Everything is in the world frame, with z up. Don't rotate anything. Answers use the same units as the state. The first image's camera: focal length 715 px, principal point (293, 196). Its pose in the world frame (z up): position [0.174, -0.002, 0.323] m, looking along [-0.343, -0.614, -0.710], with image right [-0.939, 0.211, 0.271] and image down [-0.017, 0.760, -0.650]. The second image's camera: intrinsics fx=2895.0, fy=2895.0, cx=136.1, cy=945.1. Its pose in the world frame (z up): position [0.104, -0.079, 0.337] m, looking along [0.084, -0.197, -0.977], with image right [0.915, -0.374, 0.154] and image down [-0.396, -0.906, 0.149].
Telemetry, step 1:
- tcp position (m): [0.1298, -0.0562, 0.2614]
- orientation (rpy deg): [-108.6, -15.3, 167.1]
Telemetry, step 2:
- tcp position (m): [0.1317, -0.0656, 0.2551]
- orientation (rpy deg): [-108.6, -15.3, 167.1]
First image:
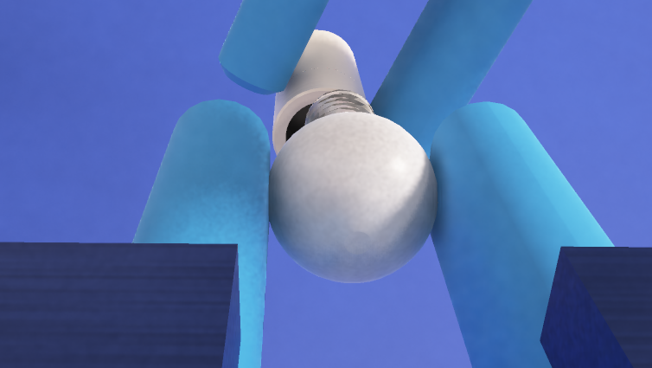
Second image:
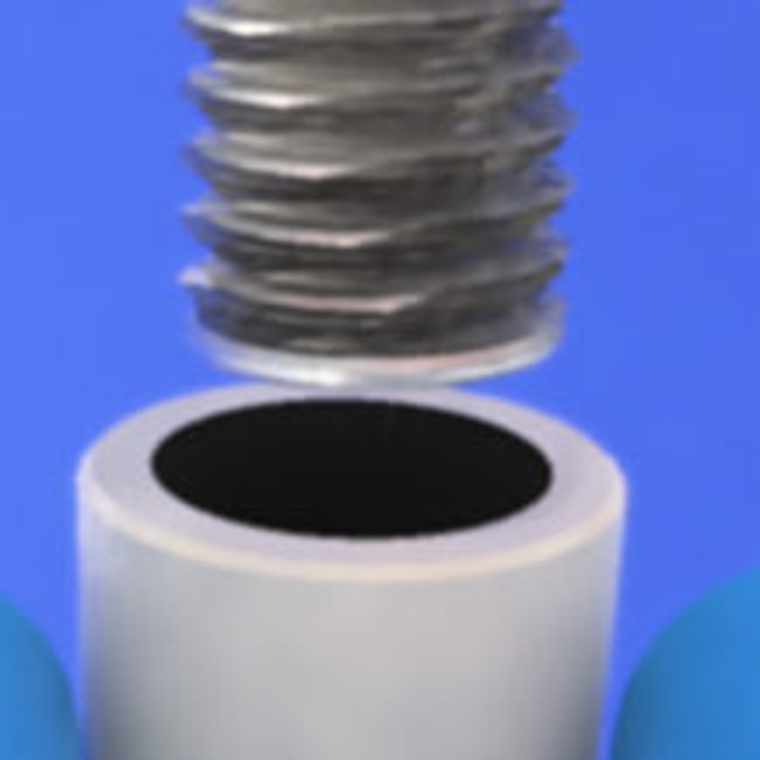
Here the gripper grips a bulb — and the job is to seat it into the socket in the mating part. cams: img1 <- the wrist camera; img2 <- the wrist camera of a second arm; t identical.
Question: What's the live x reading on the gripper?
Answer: 0.1317 m
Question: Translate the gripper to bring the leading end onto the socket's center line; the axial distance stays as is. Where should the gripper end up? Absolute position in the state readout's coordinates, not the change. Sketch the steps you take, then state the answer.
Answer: Now at [0.1317, -0.0656, 0.2551]
Move by [0.0015, 0.0016, -0.0053]
x: 0.1317 + 0.0015 = 0.1332
y: -0.0656 + 0.0016 = -0.0640
z: 0.2551 - 0.0053 = 0.2498
Answer: [0.1332, -0.0640, 0.2498]
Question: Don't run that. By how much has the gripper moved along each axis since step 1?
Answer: [0.0019, -0.0094, -0.0063]
